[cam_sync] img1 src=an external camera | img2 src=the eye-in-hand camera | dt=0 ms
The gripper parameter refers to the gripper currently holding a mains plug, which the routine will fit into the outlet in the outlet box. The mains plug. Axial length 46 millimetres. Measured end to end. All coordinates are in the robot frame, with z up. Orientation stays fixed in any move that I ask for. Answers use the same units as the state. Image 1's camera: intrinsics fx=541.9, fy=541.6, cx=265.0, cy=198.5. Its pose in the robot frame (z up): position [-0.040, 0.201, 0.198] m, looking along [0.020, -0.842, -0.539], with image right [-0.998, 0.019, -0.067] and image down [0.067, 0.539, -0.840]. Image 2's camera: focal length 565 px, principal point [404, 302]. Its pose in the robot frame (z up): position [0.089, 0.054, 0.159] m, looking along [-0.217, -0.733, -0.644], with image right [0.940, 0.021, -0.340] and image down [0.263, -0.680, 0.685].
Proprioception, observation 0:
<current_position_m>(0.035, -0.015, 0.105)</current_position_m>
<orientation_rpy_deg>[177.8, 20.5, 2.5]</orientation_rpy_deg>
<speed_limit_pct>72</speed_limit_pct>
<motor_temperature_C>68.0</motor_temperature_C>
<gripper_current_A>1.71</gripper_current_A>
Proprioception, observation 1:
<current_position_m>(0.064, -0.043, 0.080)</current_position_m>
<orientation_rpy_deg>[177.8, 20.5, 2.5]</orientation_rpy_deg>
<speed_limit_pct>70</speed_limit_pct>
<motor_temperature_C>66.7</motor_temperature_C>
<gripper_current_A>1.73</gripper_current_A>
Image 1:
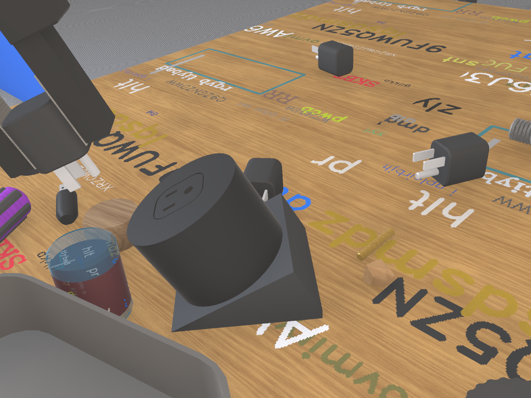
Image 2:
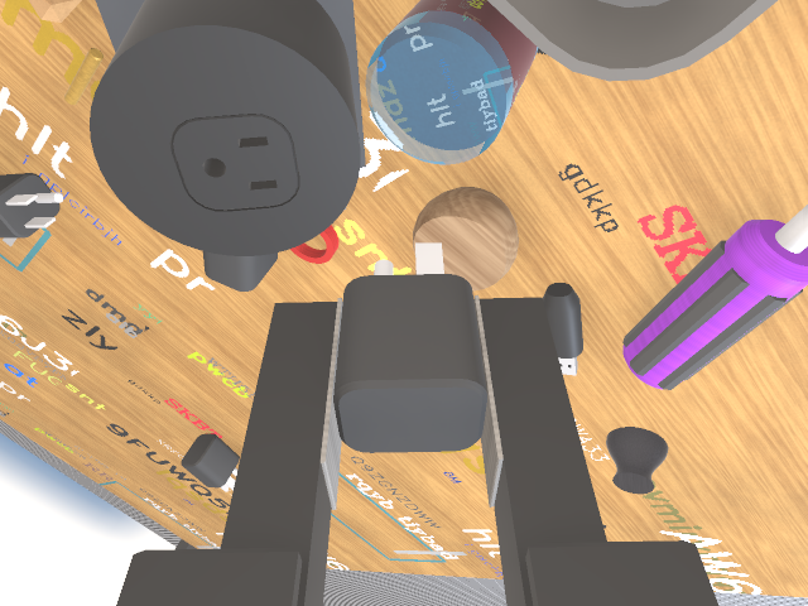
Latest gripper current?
1.73 A
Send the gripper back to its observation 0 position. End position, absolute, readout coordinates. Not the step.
(0.035, -0.015, 0.105)
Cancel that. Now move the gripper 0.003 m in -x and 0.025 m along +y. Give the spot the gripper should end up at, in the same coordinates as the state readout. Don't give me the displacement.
(0.061, -0.018, 0.080)
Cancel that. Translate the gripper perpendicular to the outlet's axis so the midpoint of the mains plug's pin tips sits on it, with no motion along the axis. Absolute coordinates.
(0.028, -0.029, 0.098)
